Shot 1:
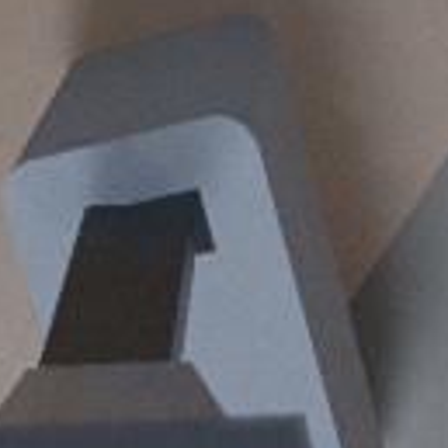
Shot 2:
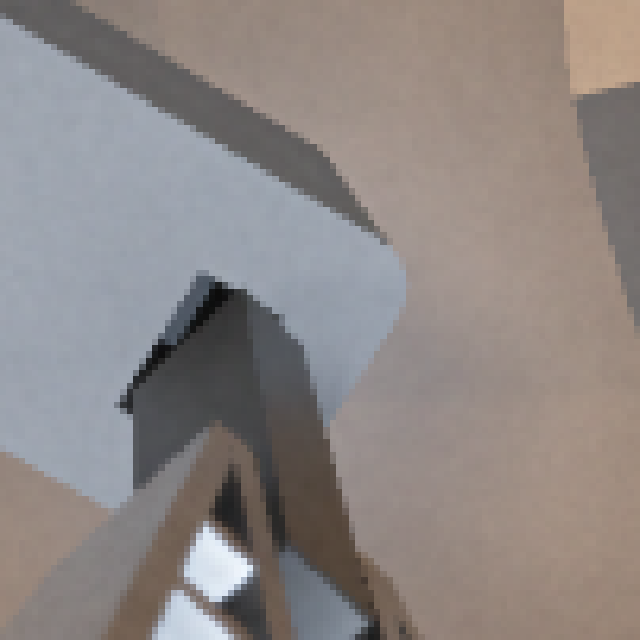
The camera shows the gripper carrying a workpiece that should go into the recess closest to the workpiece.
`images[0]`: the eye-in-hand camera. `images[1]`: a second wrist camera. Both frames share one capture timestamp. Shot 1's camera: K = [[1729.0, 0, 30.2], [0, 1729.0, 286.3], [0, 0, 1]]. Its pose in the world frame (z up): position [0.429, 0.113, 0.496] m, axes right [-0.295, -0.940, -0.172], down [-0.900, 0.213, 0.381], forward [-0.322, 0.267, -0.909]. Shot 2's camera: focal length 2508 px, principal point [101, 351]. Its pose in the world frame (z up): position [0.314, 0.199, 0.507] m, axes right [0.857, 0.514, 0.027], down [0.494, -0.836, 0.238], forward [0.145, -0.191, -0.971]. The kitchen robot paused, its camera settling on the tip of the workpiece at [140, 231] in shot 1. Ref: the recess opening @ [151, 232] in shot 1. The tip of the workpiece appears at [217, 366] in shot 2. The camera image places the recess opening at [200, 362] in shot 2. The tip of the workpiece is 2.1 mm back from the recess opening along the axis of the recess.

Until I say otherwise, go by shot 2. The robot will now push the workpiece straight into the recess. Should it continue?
No. Tilt the workpiece's rear end 2.4 degrees to the right, pivoting on its tip. Roll it 13.4 degrees anticlockwise, as seen from its rear end. Shift the workpiece 1.5 mm to the left. Then guide it straight in.
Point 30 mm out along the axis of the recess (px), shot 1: [124, 322]
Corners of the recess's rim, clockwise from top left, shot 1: [87, 214], [198, 187], [216, 251], [106, 275]
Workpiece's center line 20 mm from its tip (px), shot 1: [127, 293]
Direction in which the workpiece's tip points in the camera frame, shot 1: [0.14, -0.40, 0.90]
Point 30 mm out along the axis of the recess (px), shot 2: [223, 450]
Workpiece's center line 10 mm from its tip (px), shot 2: [221, 393]
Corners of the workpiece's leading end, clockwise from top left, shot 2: [133, 389], [241, 284], [302, 342], [194, 446]
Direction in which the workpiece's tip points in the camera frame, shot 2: [0.01, -0.24, 0.97]
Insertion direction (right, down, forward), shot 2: [-0.03, -0.24, 0.97]
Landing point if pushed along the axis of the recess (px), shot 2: [216, 360]
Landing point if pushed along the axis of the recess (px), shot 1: [142, 226]
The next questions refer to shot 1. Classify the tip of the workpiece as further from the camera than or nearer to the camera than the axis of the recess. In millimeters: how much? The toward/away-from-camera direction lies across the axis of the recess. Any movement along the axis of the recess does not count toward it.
0.5 mm nearer
